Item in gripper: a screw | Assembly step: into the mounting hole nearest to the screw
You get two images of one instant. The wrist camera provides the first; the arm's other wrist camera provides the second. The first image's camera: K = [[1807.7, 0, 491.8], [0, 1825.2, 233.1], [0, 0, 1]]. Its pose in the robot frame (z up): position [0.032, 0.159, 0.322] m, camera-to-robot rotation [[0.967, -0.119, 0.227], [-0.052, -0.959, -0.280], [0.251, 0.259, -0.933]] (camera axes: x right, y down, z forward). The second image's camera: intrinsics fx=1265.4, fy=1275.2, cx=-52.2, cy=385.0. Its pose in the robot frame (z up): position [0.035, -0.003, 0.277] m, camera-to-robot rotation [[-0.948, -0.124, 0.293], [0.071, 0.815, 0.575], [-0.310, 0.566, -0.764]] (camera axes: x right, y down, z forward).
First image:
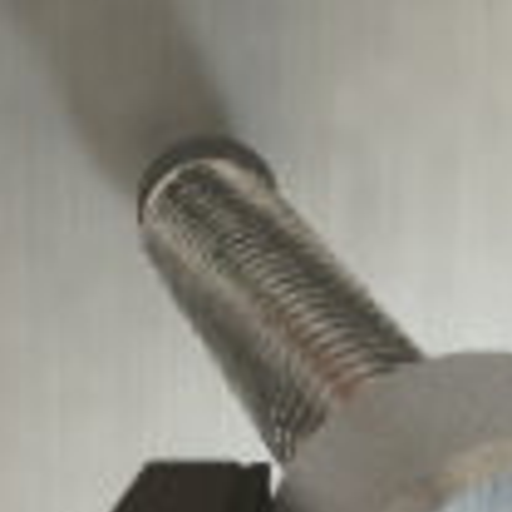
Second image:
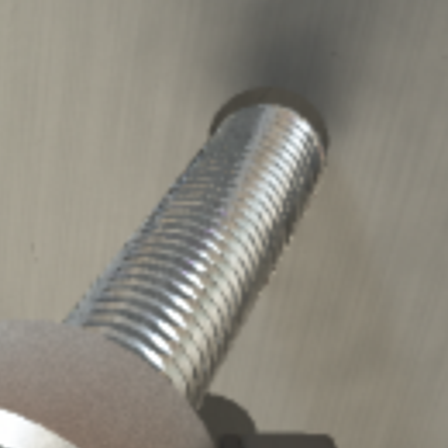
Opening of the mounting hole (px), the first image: [209, 205]
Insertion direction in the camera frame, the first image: [-0.25, -0.26, 0.93]

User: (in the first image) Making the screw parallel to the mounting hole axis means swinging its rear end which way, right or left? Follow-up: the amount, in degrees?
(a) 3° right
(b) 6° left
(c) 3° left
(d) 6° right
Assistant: b

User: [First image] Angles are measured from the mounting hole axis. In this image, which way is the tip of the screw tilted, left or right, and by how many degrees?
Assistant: Left, 6 degrees
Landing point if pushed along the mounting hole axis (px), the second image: [272, 140]

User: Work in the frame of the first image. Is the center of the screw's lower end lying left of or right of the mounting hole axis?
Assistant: Left

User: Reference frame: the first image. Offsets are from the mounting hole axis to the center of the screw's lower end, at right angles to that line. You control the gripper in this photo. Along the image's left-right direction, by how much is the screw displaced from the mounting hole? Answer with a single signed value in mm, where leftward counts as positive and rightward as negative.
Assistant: +1.0 mm
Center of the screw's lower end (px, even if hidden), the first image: [209, 224]
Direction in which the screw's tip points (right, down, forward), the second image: [0.43, -0.49, 0.76]
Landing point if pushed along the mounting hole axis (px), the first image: [203, 210]
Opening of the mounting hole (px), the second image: [267, 143]
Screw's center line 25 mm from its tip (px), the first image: [255, 284]
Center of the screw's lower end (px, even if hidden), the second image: [267, 159]
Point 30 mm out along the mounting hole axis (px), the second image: [244, 226]

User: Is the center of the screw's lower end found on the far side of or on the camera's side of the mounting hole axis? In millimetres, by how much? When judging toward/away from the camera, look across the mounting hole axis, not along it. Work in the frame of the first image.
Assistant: 0.3 mm to the far side
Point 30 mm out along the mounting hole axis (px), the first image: [233, 264]

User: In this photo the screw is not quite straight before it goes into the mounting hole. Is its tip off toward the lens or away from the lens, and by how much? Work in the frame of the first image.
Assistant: Toward the lens, 6°

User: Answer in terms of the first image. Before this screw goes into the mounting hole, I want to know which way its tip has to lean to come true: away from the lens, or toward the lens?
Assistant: Away from the lens
